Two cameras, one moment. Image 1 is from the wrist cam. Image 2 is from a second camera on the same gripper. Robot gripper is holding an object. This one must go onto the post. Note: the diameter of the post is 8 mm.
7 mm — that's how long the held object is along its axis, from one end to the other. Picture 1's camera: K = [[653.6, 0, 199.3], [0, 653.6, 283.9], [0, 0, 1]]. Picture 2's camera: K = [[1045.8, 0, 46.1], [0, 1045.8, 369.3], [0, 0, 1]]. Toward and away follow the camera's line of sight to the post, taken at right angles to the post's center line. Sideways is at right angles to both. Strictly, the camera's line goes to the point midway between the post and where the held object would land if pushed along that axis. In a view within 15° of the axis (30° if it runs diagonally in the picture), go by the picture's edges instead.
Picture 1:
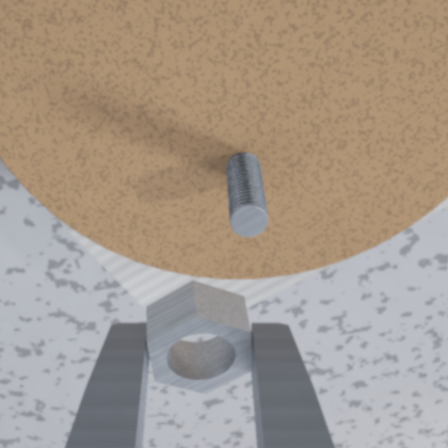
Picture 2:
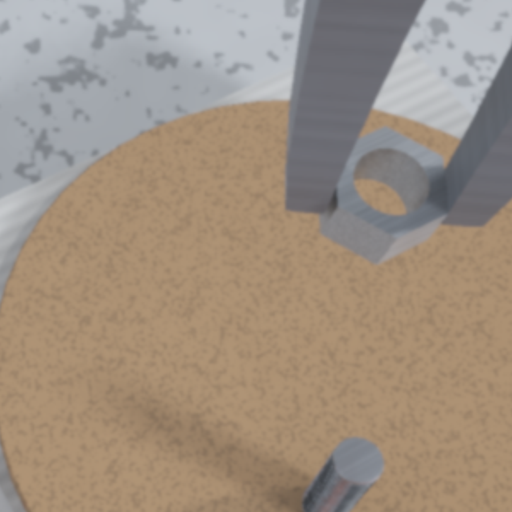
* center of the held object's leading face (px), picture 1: x=197, y=319
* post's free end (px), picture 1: x=249, y=222
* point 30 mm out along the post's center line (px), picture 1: x=259, y=322
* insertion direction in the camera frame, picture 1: [0.00, -0.63, 0.78]
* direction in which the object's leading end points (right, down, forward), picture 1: [-0.07, -0.67, 0.74]
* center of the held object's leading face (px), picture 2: x=370, y=211
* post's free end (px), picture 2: x=359, y=460
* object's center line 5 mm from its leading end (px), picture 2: x=385, y=189
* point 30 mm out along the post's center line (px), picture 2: x=421, y=378
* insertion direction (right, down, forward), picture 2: [0.01, 0.42, 0.91]
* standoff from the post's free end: 45.1 mm
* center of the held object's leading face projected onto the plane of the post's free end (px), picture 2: x=292, y=370
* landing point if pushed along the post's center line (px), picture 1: x=198, y=158

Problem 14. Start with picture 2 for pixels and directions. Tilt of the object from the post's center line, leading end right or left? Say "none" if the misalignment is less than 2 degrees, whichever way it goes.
left

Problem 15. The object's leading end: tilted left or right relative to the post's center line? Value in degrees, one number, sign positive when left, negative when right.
5

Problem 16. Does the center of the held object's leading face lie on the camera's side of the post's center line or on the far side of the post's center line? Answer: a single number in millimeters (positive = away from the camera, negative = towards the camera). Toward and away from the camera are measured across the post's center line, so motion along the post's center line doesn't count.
7.7

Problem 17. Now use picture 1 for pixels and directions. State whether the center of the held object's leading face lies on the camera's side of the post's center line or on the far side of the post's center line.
camera's side
